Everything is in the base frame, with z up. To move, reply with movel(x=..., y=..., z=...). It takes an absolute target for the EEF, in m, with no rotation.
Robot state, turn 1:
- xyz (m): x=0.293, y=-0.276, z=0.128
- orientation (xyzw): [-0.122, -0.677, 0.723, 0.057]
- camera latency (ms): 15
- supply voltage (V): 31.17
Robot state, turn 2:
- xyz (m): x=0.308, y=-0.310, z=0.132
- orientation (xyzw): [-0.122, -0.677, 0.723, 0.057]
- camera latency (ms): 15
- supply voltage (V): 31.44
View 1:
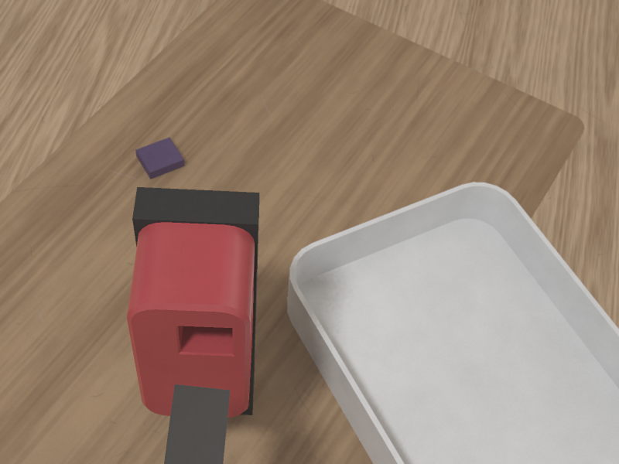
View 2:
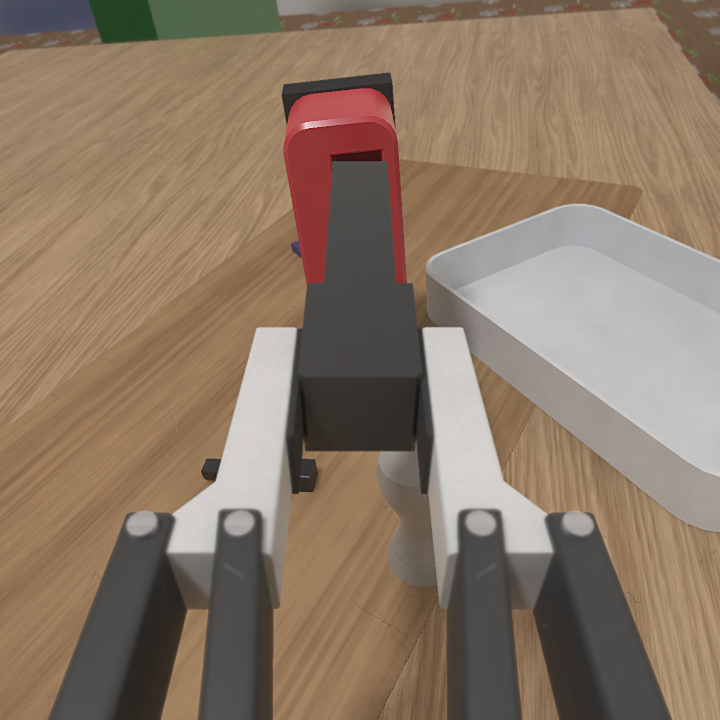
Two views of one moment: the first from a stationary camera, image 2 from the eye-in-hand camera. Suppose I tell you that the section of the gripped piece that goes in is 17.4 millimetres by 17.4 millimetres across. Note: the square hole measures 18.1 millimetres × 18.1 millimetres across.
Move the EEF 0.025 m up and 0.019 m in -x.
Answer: movel(x=0.289, y=-0.310, z=0.157)
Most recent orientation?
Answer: [-0.122, -0.677, 0.723, 0.057]
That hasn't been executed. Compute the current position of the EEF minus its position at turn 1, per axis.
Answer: x=0.015, y=-0.034, z=0.004
